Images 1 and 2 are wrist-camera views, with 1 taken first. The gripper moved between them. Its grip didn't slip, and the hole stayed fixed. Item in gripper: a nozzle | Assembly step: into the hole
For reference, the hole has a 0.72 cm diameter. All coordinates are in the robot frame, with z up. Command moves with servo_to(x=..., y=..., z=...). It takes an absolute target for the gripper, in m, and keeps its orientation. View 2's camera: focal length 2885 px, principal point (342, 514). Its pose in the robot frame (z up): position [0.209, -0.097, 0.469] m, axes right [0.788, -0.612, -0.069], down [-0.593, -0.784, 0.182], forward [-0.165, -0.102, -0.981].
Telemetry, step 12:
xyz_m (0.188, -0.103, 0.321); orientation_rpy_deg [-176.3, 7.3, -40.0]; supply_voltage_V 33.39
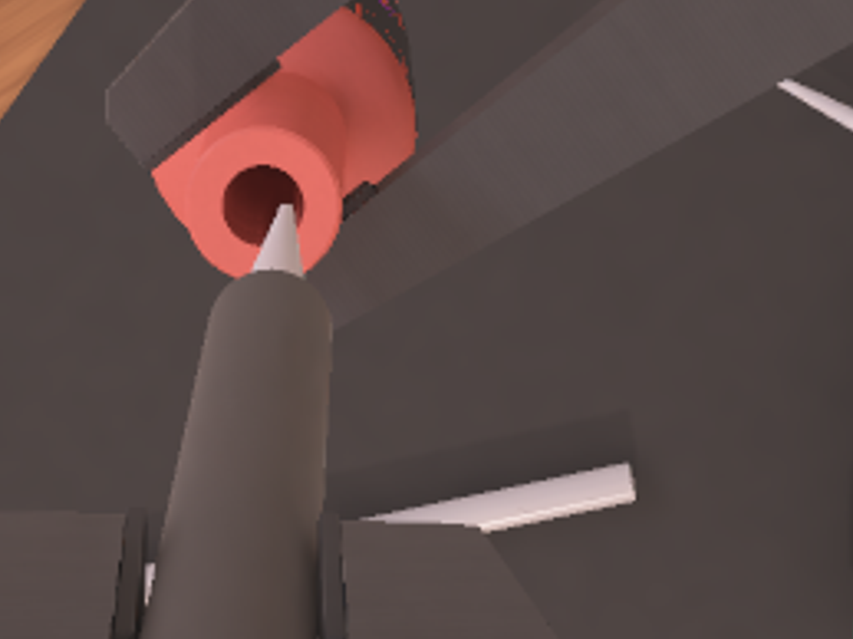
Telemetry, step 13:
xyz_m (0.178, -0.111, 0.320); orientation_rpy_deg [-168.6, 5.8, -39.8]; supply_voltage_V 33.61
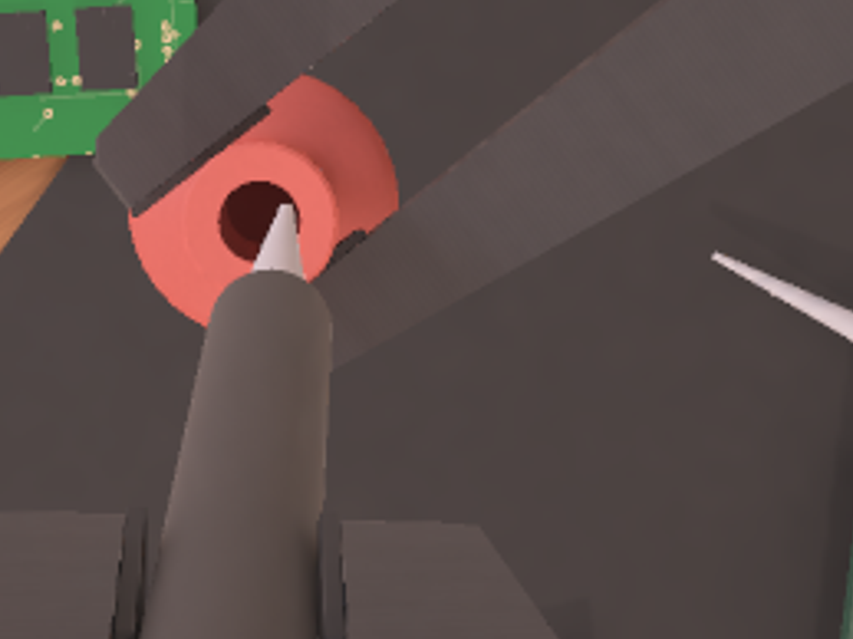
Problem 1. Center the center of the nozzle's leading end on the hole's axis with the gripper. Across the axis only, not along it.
servo_to(x=0.175, y=-0.111, z=0.320)

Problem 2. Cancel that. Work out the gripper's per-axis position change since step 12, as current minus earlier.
(-0.010, -0.008, -0.001)

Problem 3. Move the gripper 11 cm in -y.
servo_to(x=0.178, y=-0.221, z=0.320)
